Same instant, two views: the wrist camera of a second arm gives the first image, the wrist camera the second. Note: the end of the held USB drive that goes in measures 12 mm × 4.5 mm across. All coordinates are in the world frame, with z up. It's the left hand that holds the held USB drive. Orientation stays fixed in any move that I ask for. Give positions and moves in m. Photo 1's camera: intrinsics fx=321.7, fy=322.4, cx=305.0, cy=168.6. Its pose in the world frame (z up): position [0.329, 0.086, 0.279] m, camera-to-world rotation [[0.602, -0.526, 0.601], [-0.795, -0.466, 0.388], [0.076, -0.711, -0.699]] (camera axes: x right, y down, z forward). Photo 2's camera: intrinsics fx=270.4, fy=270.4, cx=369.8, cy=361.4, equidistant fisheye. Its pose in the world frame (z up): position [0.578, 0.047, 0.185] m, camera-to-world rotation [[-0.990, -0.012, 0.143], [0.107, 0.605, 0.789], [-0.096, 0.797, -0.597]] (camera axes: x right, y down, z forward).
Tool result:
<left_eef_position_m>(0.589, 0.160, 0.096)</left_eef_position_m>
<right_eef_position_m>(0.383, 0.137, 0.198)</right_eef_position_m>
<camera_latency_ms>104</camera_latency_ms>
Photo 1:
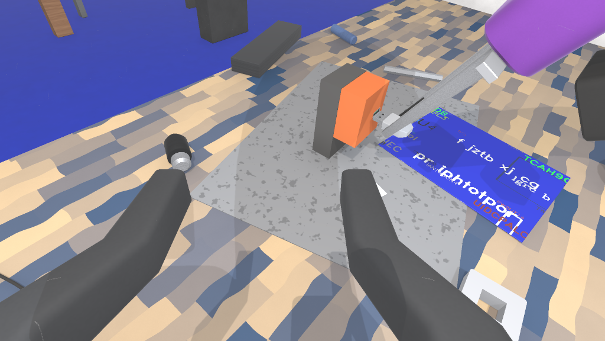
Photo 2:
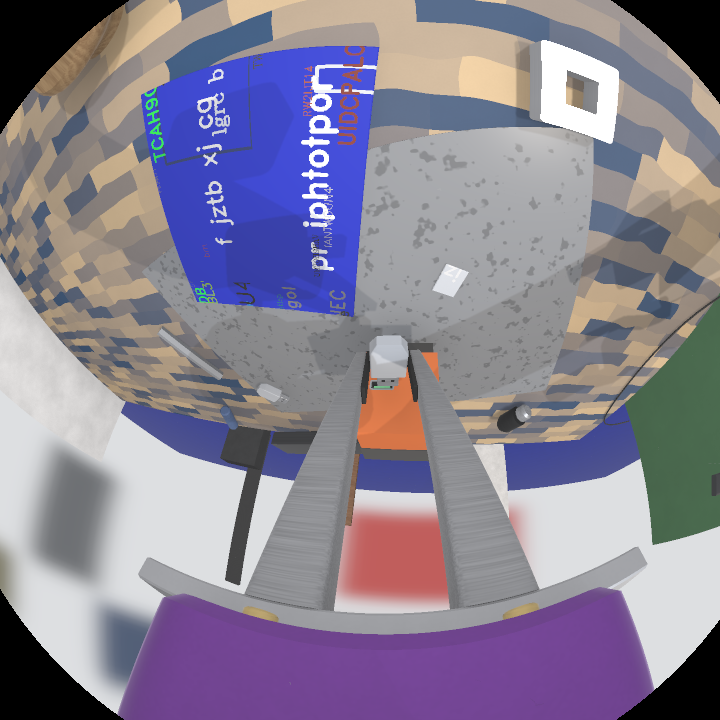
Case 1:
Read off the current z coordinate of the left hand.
0.096

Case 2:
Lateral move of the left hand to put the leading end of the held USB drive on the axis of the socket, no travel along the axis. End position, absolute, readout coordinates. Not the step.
(0.592, 0.160, 0.096)

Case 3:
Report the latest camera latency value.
104 ms

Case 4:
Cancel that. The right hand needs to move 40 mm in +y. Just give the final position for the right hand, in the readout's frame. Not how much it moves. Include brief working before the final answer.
Now at (0.383, 0.137, 0.198)
Move by (0.000, 0.040, 0.000)
x: 0.383 + 0.000 = 0.383
y: 0.137 + 0.040 = 0.177
z: 0.198 + 0.000 = 0.198
=> (0.383, 0.177, 0.198)
